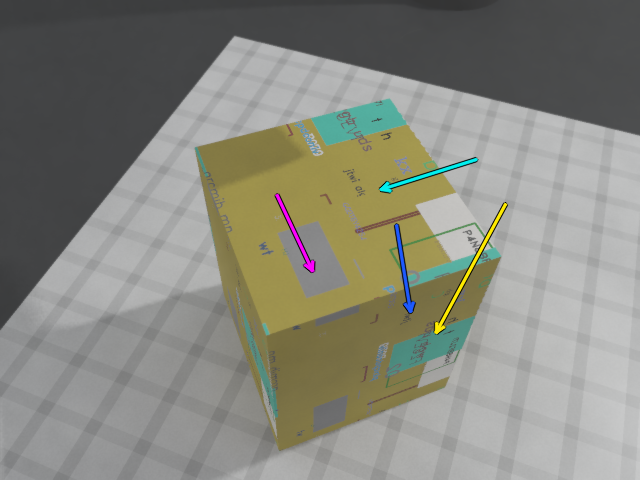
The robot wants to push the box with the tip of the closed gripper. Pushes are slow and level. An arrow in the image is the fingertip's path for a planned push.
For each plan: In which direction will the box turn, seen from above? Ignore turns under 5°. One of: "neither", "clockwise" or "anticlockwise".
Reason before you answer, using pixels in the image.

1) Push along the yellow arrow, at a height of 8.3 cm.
Center of mass: [332, 280]
Path: [505, 204] to [436, 332]
Looking along the push, its line passes 4.8 cm left of the center of mass.
Pushing on the left turns it clockwise.
Answer: clockwise
